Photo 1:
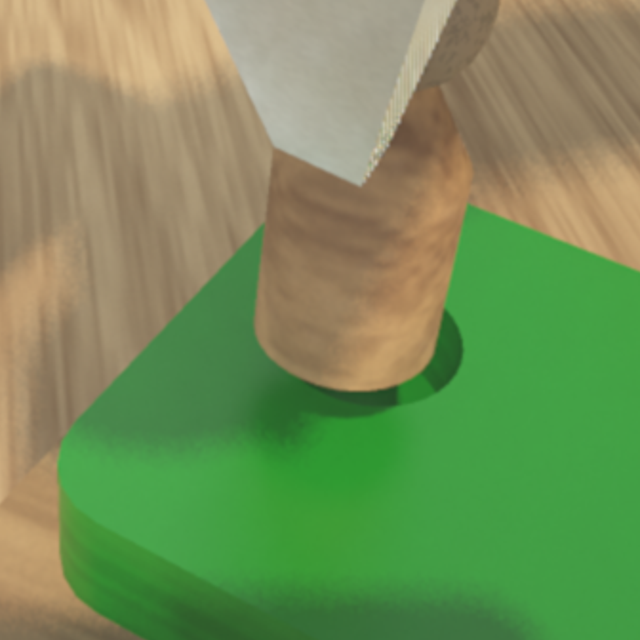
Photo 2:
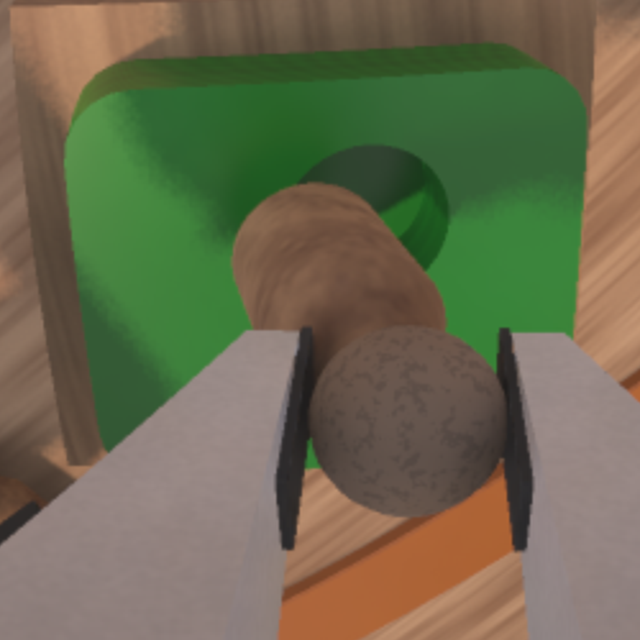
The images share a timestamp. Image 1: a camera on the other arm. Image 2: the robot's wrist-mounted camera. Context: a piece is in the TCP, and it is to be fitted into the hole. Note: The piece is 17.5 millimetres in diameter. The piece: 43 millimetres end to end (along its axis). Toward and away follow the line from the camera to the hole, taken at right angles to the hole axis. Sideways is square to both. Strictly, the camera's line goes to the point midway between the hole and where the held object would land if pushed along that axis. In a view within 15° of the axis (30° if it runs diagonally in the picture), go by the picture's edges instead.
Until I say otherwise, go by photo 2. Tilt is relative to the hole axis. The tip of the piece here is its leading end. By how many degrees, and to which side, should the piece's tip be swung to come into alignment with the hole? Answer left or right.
4.1 degrees, right
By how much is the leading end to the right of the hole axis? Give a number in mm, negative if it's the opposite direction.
-7.5
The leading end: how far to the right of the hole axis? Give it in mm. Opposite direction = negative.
-7.5
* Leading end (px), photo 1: x=344, y=332
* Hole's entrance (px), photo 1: x=367, y=334
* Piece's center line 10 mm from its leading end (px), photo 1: x=358, y=248
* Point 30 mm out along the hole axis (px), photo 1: x=417, y=92
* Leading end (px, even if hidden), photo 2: x=309, y=255
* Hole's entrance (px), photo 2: x=367, y=224
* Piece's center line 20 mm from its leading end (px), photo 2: x=357, y=337
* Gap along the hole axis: 6.9 mm
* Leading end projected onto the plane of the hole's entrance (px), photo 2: x=300, y=230
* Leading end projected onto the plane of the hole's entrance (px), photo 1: x=335, y=381
